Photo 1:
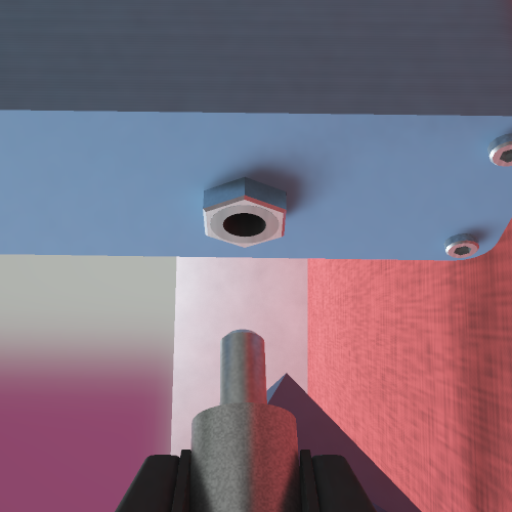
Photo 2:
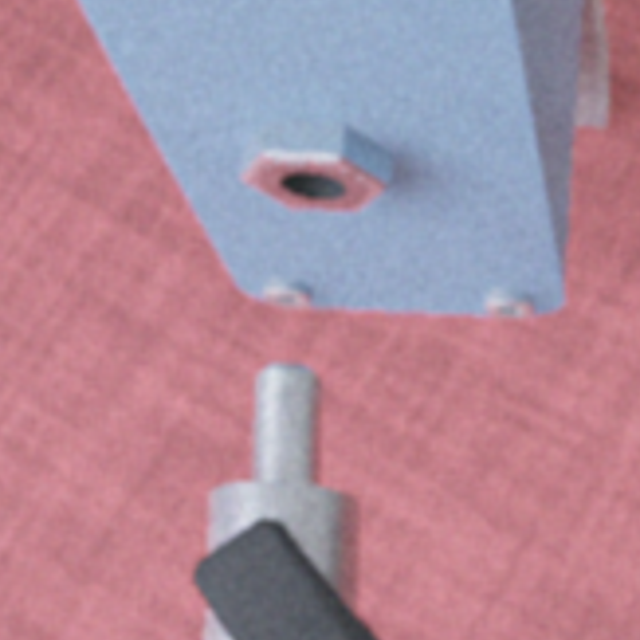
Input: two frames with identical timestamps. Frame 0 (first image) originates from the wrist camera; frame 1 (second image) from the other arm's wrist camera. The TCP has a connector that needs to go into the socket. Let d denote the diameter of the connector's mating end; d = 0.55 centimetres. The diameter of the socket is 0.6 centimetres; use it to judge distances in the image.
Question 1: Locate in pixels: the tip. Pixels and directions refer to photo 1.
(242, 336)
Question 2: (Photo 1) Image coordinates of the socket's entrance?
(244, 224)
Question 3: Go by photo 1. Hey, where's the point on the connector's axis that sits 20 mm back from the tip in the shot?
(245, 506)
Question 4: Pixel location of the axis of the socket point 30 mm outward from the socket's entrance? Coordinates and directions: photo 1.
(239, 446)
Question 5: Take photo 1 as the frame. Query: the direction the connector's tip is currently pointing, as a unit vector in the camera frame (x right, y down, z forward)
[-0.02, -0.78, 0.63]
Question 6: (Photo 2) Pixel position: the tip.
(290, 369)
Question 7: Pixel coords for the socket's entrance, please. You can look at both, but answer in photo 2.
(313, 185)
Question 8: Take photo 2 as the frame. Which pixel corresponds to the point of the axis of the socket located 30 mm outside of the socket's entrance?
(272, 526)
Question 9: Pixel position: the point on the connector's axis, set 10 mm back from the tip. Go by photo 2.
(286, 487)
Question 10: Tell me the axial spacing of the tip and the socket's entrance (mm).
16.6 mm
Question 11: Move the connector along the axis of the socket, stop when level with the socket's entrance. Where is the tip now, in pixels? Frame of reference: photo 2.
(313, 185)
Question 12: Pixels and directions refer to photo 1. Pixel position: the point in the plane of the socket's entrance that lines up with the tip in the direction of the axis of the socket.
(244, 224)
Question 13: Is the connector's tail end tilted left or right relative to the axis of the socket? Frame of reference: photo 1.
Right
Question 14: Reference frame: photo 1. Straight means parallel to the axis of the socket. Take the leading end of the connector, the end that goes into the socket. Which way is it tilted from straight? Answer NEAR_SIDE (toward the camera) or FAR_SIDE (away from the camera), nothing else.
FAR_SIDE
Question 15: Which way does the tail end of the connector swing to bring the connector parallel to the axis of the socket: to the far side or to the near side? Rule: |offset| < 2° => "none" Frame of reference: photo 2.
none
